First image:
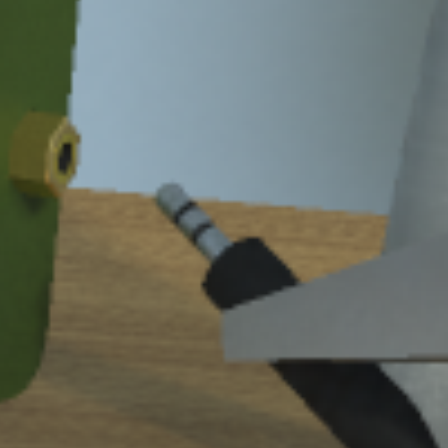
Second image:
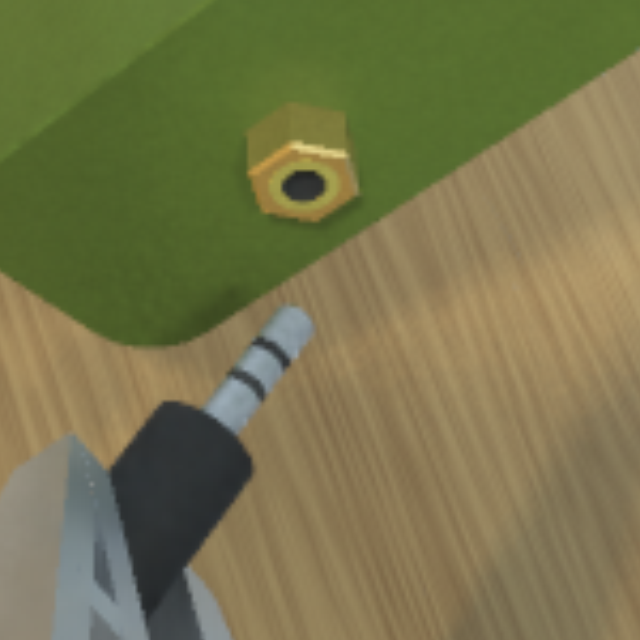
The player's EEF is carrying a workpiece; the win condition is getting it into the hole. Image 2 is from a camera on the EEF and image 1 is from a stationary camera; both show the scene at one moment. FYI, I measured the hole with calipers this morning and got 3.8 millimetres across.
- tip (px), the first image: (164,191)
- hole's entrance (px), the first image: (65,158)
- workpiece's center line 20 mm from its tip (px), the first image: (264,300)
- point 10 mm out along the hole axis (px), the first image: (142,170)
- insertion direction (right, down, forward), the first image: [-0.88, -0.22, 0.41]
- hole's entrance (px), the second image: (304,186)
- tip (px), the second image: (298,316)
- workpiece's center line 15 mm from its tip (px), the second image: (196,451)
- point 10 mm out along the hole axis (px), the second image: (310,274)
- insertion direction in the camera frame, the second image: [0.03, -0.70, 0.71]
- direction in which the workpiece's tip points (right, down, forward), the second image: [0.57, -0.66, 0.49]
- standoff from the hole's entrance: 12.7 mm
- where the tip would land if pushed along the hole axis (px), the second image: (291,203)
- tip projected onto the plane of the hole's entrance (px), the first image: (66,175)

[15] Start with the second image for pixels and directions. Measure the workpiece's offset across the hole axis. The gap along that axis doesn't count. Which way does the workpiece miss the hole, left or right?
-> left

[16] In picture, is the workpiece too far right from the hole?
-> No

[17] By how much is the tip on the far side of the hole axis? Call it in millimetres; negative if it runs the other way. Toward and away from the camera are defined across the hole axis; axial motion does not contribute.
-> 2.0

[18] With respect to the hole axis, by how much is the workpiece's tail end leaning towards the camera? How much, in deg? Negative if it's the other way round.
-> -5

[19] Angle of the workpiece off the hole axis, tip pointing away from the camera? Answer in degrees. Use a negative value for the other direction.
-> -5

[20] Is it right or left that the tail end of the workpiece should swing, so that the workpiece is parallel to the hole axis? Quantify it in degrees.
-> 34° right

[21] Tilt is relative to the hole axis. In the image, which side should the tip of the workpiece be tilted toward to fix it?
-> Left

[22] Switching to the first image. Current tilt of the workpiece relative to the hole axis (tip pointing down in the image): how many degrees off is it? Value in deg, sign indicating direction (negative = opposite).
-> -31

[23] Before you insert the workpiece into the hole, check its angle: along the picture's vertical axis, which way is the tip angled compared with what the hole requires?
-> Up

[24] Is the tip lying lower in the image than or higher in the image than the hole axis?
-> lower

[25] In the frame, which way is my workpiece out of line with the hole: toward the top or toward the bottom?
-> bottom
